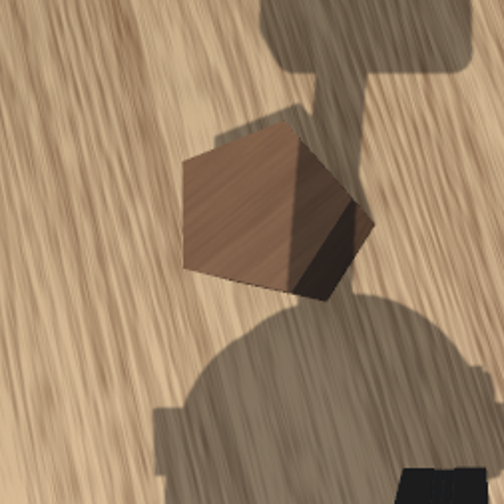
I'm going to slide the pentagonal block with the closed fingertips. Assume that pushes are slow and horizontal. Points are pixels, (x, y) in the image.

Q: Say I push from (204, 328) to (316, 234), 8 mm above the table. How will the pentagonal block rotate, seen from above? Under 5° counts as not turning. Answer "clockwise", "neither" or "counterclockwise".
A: counterclockwise
